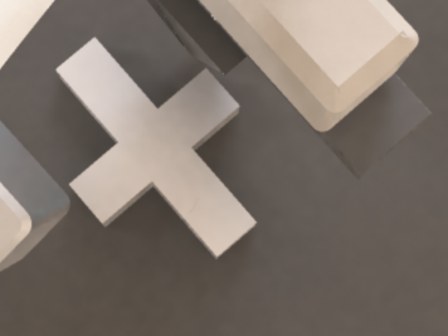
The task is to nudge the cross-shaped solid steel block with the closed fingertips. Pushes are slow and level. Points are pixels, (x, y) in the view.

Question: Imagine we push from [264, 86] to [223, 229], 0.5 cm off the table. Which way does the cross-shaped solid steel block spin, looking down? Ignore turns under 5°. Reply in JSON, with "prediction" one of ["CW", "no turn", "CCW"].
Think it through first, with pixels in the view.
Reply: In the view, it goes mostly down.
The center of mass is at [155, 148].
The push's line passes right of the center of mass.
Pushing down, right of the center of mass, turns it clockwise.
Answer: {"prediction": "CW"}
